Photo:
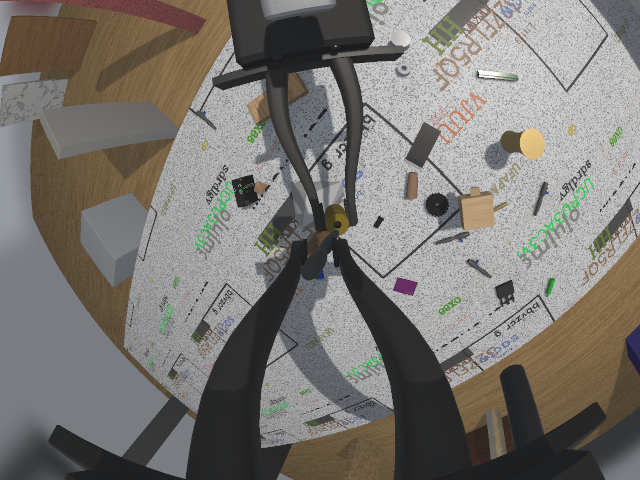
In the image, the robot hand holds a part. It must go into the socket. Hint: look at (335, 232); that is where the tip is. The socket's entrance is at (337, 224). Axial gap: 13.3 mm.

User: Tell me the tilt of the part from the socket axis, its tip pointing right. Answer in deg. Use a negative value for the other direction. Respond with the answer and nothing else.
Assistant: 17.0
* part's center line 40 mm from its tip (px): (314, 264)
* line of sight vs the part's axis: 24.5°
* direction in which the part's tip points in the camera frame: [0.28, -0.37, 0.88]
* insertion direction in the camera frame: [-0.02, -0.38, 0.92]
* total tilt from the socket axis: 17.5°
